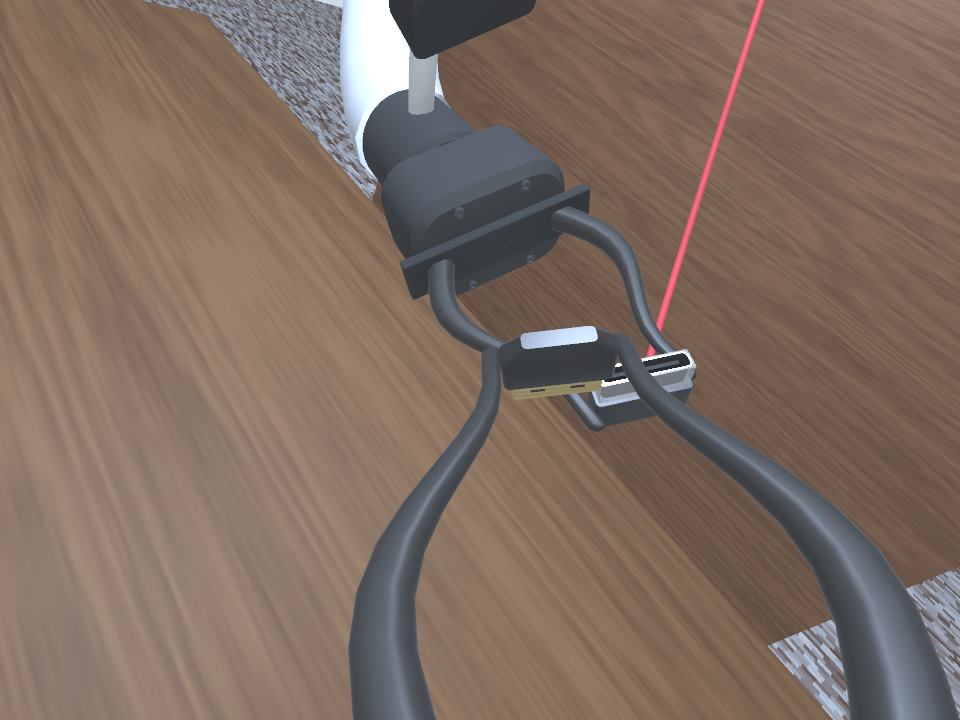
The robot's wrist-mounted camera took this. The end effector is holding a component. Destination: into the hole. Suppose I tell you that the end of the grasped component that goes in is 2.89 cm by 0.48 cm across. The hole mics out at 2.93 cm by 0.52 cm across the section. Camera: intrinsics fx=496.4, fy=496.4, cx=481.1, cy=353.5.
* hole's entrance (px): [645, 367]
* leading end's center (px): [556, 389]
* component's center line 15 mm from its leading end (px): [557, 364]
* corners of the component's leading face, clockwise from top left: [511, 387], [598, 378], [601, 390], [513, 400]
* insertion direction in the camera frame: [0.12, 0.59, 0.80]

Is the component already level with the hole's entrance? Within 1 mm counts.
yes
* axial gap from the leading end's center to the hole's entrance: 0 mm
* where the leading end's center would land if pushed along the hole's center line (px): [556, 390]
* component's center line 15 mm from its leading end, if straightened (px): [556, 362]

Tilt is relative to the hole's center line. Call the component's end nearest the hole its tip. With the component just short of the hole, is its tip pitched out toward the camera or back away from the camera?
Back away from the camera

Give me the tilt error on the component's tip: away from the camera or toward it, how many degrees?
Away from the camera, 2°

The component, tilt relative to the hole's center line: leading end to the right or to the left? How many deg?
left, 2°

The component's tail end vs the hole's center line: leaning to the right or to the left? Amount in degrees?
right, 2°

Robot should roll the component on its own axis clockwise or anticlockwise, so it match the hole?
anticlockwise

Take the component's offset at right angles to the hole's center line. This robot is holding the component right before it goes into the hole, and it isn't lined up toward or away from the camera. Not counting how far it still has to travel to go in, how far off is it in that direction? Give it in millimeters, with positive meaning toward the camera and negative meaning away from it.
+14 mm

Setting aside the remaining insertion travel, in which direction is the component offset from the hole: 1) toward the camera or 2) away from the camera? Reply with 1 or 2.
1
